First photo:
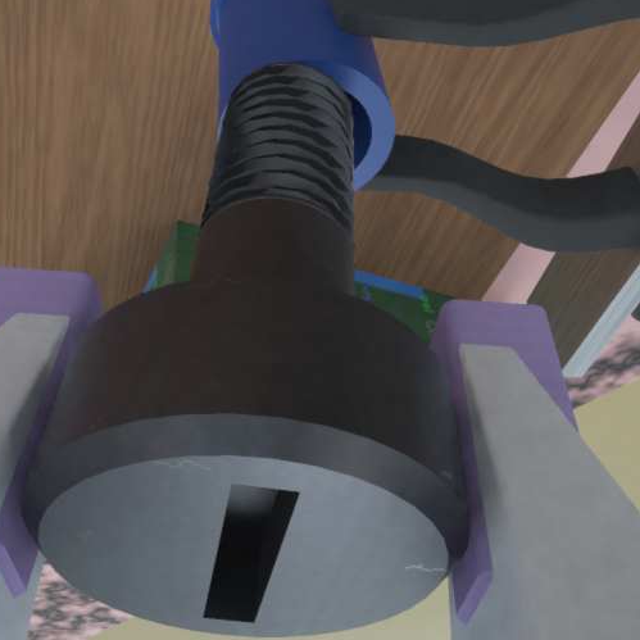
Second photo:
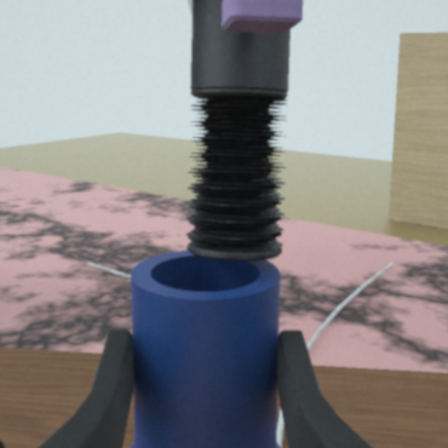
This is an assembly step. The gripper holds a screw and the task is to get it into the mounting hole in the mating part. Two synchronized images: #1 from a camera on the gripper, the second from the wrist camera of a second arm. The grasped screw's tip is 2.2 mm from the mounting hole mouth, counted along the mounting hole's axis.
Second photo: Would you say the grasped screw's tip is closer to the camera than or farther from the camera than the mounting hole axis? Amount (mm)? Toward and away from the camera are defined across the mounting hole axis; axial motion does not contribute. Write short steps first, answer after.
The second photo: tip at (234, 252), mounting hole at (205, 271)
The first photo: tip at (289, 116), mounting hole at (307, 139)
Let g be the gap along the axis, d the offset away from the second photo's camera, and s the offset to the right in the second photo
s ≈ 4.6 mm
In the second photo it looks 3.1 mm out along the axis: 0.94 g + 0.33 d - 0.01 s = 3.1
In the first photo it looks -1.8 mm across the axis (right is positive): -0.95 d + 0.31 s = -1.8
Solving: g = 2.2 mm, d = 3.4 mm
Final answer: farther, 3.4 mm
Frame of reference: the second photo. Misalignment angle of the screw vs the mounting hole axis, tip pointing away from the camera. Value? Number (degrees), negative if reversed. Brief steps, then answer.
If it were straight, the screw would be seen about 72° from end-on
It's seen about 80° from end-on
Its tail end leans 80 - 72 = 8° farther from the camera, so its tip points closer to the camera
Final answer: -8
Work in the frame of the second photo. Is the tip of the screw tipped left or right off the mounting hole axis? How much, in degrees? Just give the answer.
left, 1°
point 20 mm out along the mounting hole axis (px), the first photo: (321, 246)
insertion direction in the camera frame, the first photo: [-0.09, -0.72, 0.69]
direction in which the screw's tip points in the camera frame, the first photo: [0.03, -0.68, 0.73]
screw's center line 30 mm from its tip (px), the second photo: (240, 64)
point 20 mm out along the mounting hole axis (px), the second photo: (205, 145)
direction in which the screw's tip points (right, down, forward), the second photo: [-0.03, 1.00, 0.07]
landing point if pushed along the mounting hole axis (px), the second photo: (234, 265)
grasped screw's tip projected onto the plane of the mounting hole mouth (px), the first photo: (288, 106)
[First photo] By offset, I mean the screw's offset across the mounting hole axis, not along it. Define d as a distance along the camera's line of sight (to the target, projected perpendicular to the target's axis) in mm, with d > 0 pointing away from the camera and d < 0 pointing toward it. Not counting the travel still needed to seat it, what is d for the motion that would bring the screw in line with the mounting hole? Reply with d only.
5.3
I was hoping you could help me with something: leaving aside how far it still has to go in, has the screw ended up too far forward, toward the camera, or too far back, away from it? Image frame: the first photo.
forward
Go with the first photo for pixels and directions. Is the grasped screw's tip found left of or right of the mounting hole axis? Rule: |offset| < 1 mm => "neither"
left
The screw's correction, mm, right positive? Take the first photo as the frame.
1.9 mm
